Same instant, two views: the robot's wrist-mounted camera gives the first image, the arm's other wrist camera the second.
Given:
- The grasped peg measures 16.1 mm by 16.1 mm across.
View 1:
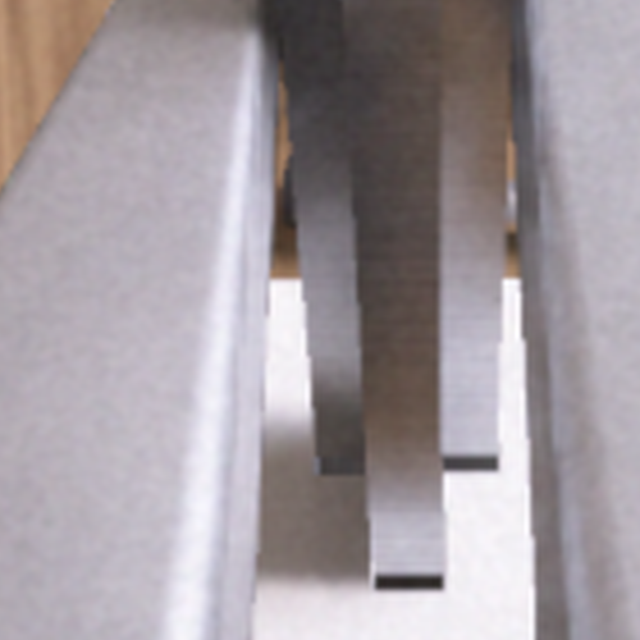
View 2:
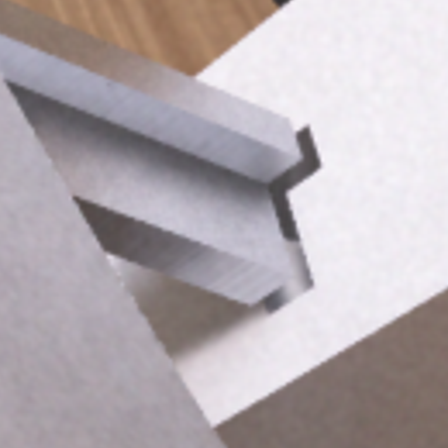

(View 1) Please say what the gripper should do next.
It's lined up and straight, so slide it straight in.
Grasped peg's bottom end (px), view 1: [407, 489]
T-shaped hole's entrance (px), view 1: [407, 502]
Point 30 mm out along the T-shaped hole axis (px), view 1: [402, 311]
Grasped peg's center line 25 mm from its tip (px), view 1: [402, 332]
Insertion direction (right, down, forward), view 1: [0.02, 0.72, 0.70]
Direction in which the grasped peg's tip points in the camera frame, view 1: [0.02, 0.71, 0.70]
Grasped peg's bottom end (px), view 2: [255, 223]
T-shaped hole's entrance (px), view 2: [270, 230]
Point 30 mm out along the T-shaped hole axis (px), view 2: [41, 140]
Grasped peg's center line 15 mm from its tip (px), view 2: [143, 180]
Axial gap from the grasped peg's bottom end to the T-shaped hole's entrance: 2.1 mm
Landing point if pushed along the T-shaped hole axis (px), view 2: [270, 229]
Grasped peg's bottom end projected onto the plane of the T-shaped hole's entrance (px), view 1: [407, 500]
